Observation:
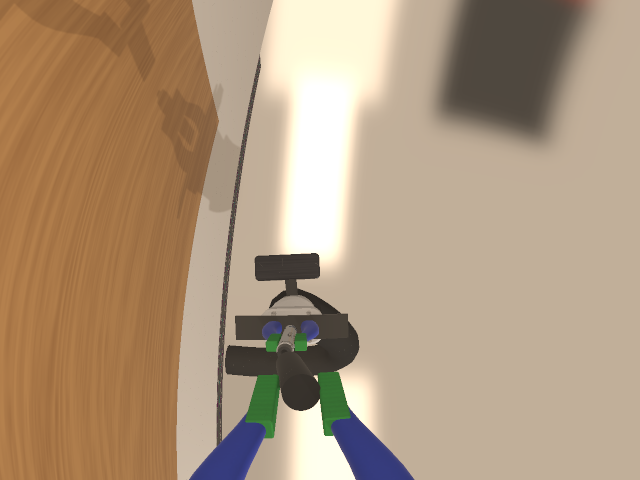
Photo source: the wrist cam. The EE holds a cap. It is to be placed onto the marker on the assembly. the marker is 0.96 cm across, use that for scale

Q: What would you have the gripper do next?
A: Tilt the cap's rear end 6.9 deg left and 3.7 deg down in the image, pivoting on its leading end. Move the cap 4 mm left. Then guide it straight on.
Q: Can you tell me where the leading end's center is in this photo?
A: [289, 364]
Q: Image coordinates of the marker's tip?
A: [283, 355]
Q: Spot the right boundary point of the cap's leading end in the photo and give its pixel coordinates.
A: [302, 364]
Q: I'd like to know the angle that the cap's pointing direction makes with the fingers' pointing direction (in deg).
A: 14.8
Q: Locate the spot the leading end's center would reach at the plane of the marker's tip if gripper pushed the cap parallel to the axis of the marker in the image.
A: [291, 354]
